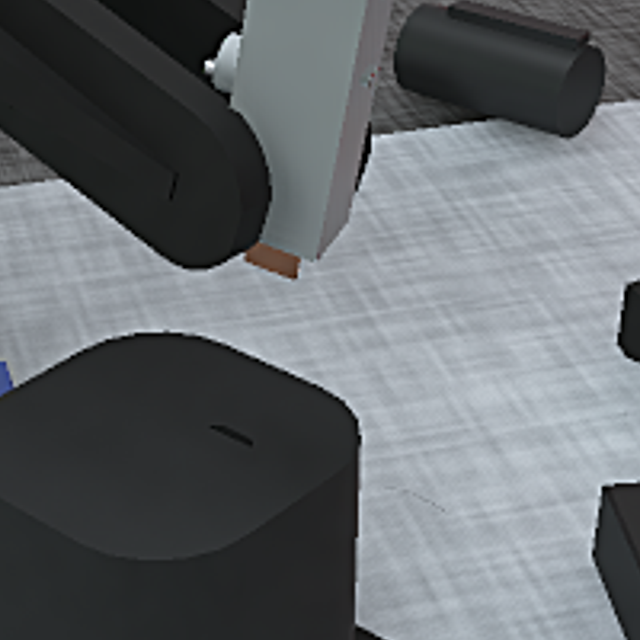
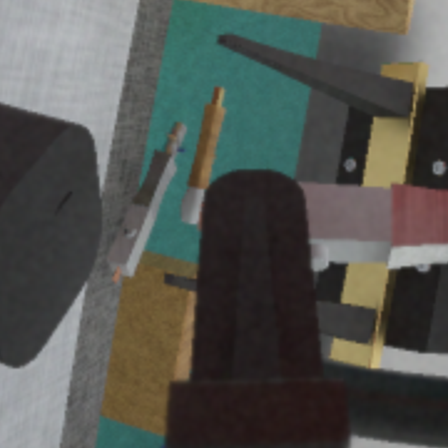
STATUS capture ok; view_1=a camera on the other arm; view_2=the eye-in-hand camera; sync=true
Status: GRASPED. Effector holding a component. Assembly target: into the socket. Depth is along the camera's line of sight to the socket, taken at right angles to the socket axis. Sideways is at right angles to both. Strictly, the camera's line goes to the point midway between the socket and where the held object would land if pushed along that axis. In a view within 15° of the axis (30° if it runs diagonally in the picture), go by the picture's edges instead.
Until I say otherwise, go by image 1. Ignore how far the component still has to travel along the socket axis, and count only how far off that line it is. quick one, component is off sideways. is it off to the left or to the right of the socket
to the right
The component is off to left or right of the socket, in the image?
Right
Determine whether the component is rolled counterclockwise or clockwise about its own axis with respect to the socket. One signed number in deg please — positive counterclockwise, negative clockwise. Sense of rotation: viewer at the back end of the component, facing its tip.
18
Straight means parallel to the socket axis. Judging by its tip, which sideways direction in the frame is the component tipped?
Left
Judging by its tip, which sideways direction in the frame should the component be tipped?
Right
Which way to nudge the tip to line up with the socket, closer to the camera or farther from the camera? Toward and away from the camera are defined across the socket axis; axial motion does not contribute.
Farther
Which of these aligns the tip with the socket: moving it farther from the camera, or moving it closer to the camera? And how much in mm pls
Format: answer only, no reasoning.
4.8 mm farther
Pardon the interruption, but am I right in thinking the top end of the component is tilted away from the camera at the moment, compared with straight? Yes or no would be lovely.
No
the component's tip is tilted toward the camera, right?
no
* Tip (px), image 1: (271, 269)
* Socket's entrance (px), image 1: (233, 434)
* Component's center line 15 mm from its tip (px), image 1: (295, 135)
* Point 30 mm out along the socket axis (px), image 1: (227, 182)
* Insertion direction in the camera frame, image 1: [0.04, 0.75, 0.66]
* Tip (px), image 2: (199, 214)
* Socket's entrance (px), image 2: (63, 201)
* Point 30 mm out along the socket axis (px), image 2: (227, 245)
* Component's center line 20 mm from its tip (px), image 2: (316, 222)
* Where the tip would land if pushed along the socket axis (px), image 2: (80, 183)
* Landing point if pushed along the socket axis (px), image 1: (272, 458)
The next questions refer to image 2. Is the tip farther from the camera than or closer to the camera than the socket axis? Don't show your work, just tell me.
Farther
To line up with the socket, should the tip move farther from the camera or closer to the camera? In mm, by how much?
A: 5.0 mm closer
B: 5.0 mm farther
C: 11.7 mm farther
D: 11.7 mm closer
A
